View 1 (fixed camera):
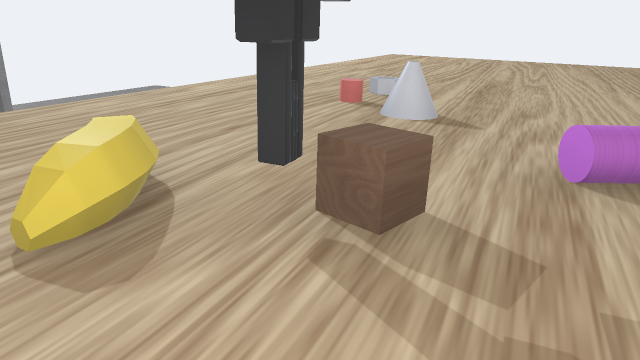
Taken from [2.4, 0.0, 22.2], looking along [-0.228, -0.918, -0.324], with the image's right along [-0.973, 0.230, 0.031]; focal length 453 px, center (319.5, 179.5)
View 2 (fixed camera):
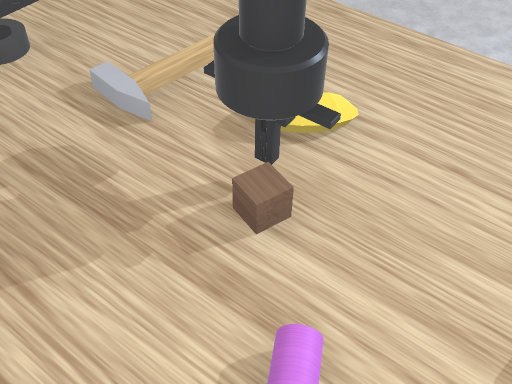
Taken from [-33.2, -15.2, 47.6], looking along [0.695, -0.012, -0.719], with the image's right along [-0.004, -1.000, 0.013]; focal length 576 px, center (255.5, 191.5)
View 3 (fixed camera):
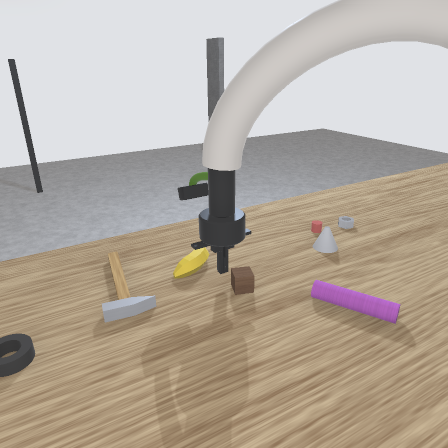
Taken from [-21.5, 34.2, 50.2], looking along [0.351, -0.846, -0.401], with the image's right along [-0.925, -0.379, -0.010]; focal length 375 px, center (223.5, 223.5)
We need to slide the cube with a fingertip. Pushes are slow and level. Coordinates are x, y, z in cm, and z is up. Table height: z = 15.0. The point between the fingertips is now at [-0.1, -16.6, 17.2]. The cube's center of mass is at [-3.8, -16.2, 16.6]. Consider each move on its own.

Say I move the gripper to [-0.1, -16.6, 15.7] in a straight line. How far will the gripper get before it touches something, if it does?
All the way

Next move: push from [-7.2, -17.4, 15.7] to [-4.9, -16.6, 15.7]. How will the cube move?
It slides along with almost no turn.

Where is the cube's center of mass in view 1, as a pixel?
[373, 173]

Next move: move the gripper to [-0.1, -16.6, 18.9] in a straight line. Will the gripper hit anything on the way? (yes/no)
no

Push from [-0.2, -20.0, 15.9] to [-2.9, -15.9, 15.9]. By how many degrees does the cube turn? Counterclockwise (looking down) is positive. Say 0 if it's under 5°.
30
